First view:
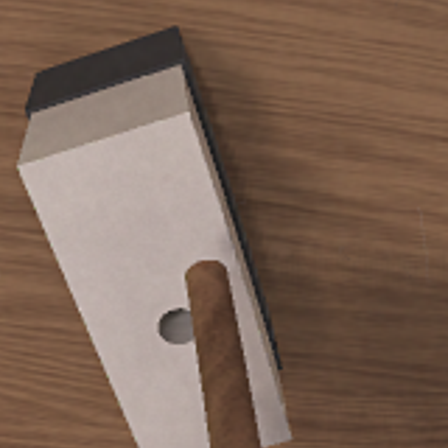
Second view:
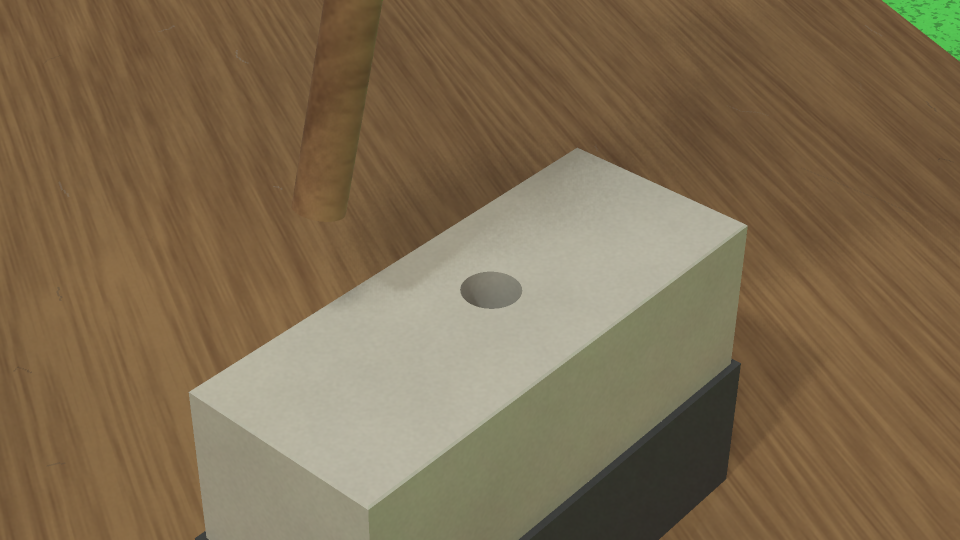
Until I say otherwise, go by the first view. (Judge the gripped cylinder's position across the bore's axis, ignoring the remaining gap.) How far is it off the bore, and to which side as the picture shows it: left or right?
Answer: 6.3 mm to the right
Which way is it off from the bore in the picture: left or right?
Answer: Right
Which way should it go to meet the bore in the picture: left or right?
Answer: Left
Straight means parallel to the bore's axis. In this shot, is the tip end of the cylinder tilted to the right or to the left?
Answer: It's tilted to the left.
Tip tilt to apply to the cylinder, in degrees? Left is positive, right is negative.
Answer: -2°
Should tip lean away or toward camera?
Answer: away
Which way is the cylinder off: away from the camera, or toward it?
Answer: toward
